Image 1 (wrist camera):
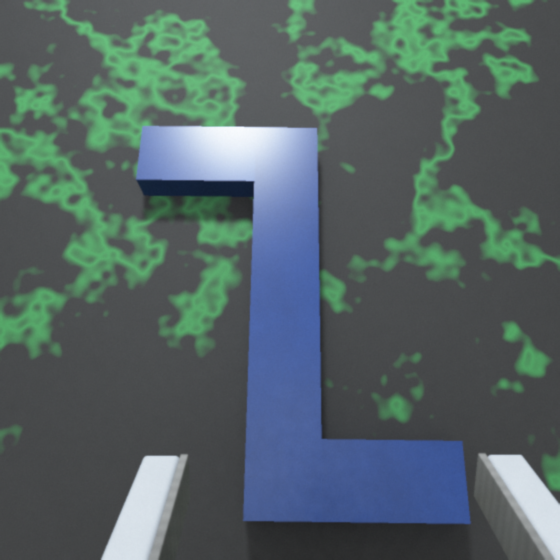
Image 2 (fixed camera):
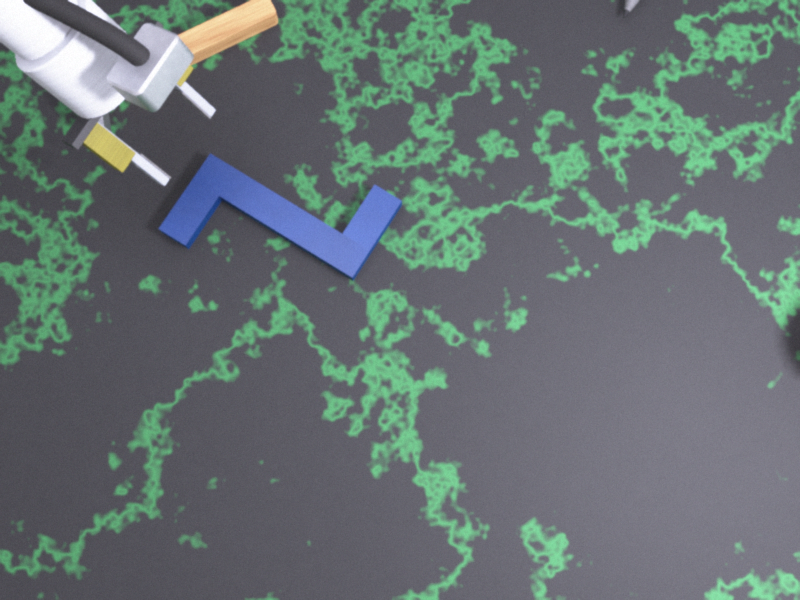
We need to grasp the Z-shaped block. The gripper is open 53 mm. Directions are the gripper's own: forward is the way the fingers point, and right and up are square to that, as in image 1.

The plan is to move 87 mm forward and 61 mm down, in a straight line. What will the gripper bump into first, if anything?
The Z-shaped block
